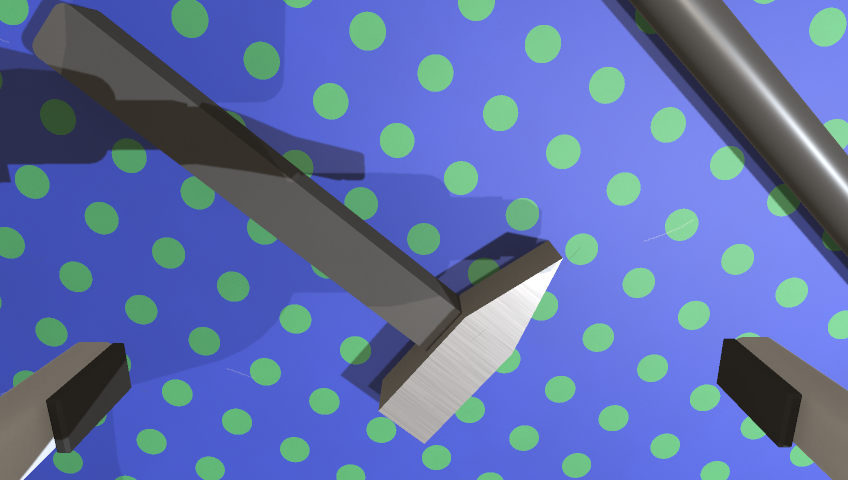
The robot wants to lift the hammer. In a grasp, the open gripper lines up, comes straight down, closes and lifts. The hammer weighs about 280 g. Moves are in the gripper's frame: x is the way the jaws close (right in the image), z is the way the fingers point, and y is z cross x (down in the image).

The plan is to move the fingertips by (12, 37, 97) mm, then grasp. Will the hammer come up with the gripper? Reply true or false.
true

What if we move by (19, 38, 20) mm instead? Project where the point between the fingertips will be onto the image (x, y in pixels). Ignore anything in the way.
(505, 466)

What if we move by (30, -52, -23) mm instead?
(679, 52)
